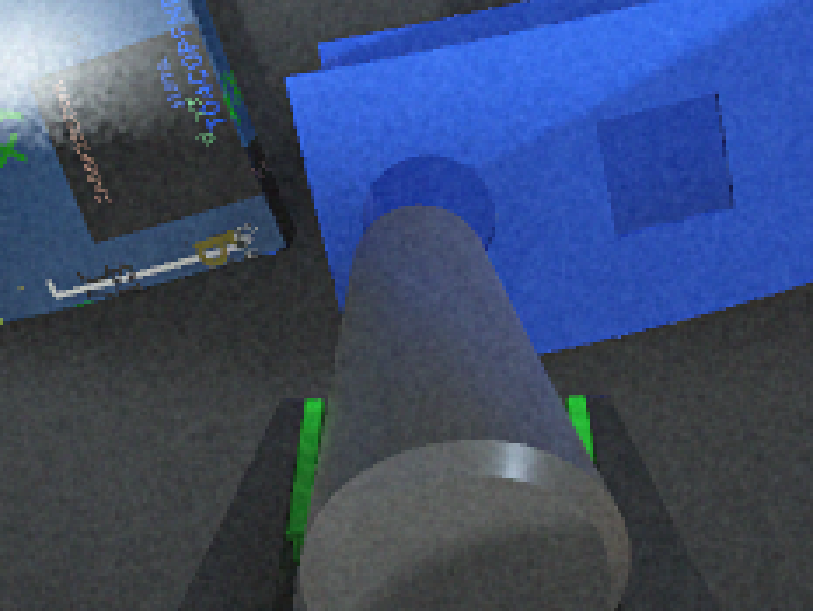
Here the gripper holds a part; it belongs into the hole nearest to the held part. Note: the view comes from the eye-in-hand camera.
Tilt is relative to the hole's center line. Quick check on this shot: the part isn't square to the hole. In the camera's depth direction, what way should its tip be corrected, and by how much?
Toward the camera, 8.6°
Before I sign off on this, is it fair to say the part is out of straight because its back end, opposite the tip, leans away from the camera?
No
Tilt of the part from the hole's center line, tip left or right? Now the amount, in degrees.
left, 2.8°
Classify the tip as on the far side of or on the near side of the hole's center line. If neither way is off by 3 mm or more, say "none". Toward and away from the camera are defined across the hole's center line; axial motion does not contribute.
far side
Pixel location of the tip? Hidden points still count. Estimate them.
(419, 267)
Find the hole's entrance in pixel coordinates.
(429, 219)
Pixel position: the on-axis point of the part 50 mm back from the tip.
(432, 353)
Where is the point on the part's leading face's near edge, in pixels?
(421, 213)
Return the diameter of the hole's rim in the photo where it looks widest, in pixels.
135 px
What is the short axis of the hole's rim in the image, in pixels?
124 px
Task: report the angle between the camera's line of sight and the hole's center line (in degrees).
19.2°
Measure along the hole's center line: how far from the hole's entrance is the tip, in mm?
2.9 mm
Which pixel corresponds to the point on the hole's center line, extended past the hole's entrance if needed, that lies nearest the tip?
(428, 224)
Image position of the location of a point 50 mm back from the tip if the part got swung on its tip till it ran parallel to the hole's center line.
(411, 401)
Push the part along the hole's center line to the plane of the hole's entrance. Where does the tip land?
(419, 261)
